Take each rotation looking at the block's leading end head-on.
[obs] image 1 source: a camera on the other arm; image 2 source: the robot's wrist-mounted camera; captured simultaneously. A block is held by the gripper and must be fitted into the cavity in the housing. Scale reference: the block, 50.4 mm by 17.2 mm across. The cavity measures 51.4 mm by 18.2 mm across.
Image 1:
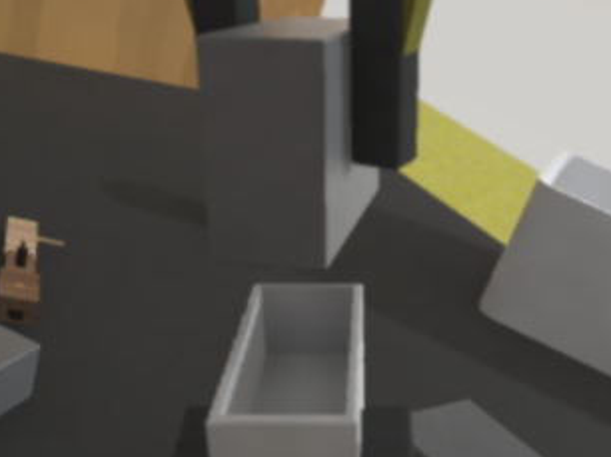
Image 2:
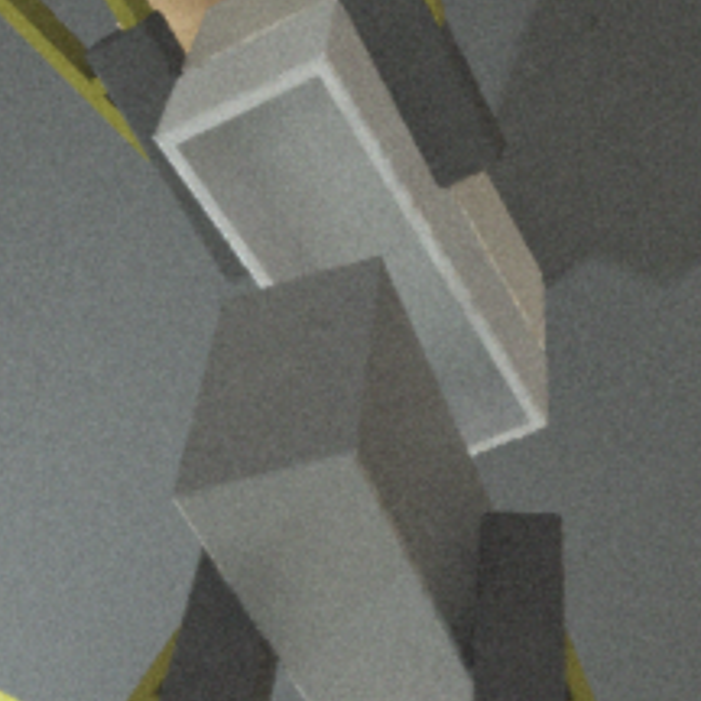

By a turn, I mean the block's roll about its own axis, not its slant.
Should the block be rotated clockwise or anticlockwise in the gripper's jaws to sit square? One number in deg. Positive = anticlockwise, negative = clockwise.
18
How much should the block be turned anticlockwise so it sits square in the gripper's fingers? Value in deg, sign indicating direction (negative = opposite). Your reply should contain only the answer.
18
